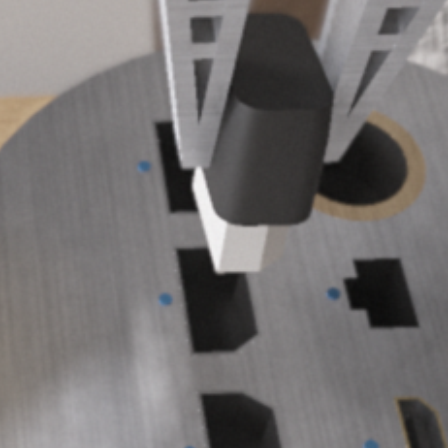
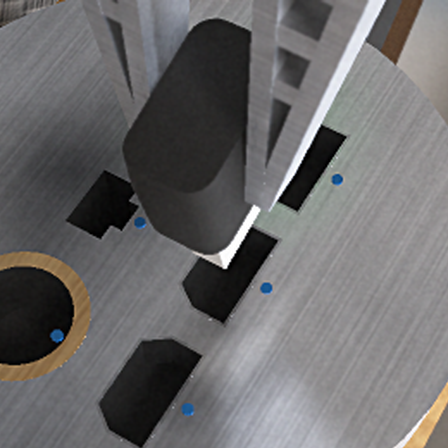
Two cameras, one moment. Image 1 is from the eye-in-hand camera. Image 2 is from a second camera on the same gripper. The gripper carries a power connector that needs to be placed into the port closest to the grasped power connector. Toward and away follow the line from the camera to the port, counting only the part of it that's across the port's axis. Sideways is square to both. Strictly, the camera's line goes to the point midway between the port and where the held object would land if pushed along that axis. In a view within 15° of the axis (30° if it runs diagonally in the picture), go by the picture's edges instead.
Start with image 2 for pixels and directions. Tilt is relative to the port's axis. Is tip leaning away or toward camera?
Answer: away
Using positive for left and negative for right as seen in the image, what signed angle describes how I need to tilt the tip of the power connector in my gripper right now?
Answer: 7°
